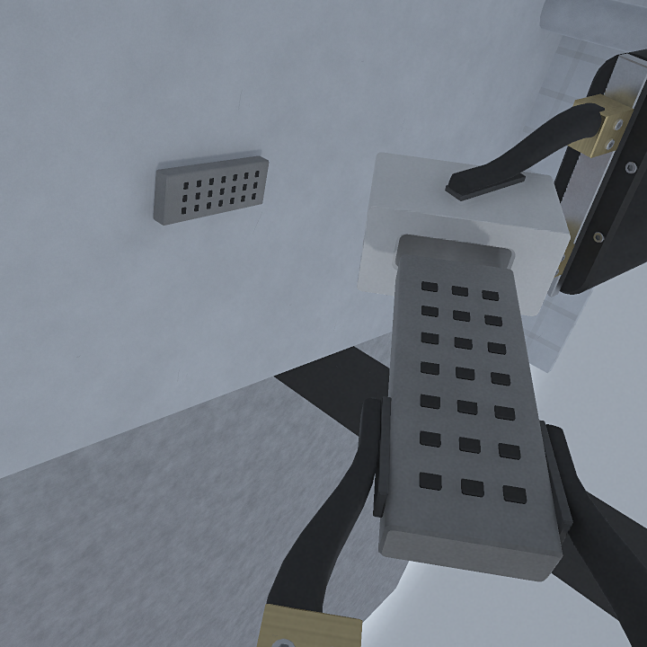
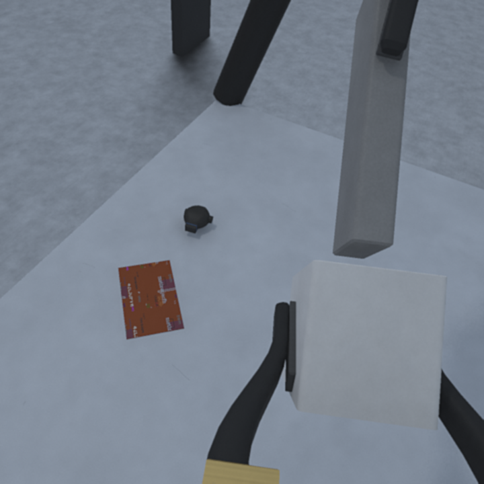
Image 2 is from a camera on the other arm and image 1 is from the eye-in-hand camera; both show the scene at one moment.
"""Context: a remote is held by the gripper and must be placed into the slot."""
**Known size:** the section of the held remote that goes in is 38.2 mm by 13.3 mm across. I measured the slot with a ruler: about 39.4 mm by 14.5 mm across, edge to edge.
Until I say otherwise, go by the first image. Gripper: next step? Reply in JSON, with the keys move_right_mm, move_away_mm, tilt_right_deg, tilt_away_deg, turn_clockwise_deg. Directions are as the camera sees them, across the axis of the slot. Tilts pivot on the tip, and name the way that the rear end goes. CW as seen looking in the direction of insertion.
{"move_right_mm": 0.0, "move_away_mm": 0.0, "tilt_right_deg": 0, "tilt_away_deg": 0, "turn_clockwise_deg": 0}

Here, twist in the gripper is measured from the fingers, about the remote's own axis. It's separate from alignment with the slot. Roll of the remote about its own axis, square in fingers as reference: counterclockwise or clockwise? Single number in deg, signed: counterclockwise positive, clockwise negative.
0

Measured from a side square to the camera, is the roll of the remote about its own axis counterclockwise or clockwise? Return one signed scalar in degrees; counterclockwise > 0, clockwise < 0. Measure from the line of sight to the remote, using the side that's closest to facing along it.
-15

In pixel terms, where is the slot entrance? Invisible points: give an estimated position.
(452, 259)

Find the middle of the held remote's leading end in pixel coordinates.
(453, 275)

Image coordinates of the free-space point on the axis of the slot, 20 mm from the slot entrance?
(454, 295)

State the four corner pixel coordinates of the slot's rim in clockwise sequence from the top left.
(400, 234), (514, 251), (502, 283), (393, 268)

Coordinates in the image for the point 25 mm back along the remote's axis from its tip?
(455, 324)

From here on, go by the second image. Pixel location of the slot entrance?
(356, 277)

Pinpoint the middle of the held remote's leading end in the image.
(359, 251)

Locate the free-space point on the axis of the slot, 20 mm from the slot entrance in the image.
(362, 222)

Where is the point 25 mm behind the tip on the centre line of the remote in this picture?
(365, 183)

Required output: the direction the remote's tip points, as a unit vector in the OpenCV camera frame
[-0.13, 0.98, -0.14]

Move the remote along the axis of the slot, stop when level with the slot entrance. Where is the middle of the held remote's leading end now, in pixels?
(356, 277)

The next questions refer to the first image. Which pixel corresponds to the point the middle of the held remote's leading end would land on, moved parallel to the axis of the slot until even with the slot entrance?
(452, 259)
